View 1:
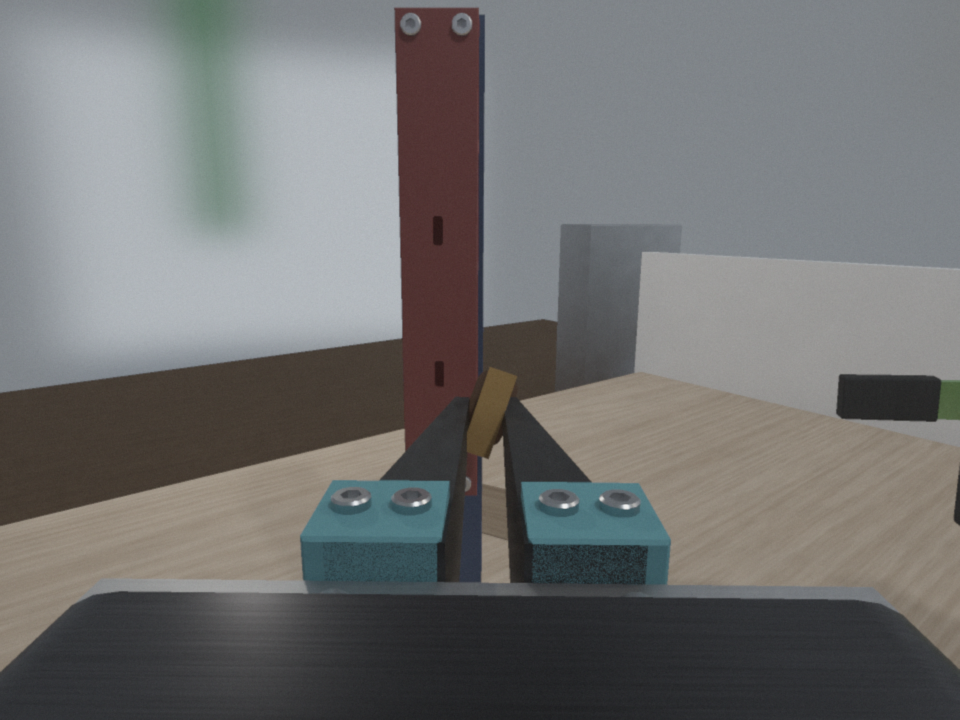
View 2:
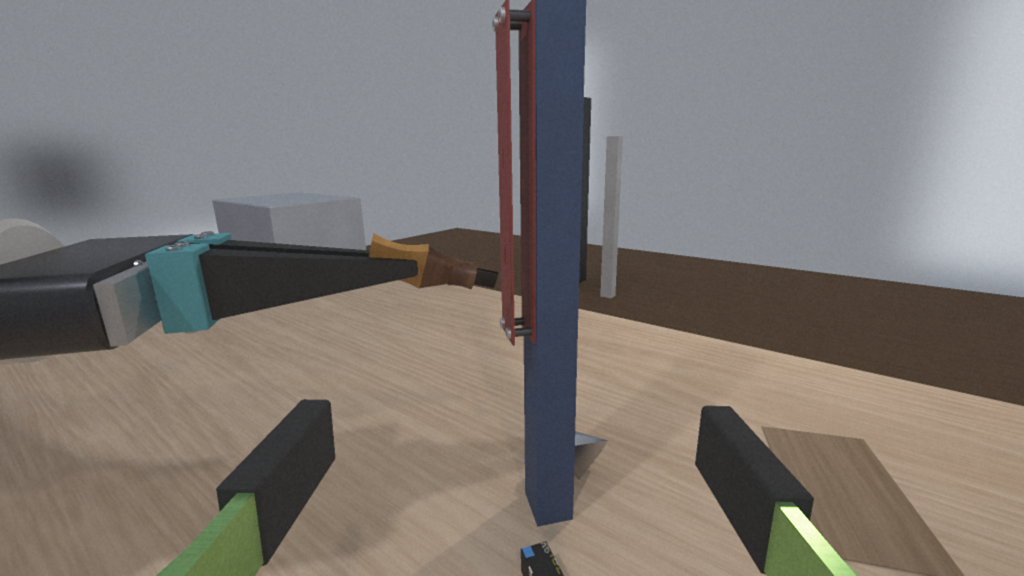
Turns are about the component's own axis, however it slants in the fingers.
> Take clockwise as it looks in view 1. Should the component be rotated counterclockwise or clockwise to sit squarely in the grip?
counterclockwise
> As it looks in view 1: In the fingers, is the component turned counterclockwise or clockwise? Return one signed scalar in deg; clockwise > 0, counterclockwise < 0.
18
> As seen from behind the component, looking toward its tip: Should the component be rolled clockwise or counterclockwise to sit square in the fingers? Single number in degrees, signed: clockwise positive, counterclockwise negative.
-18
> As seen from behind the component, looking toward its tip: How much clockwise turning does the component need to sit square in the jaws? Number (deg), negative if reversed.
-18
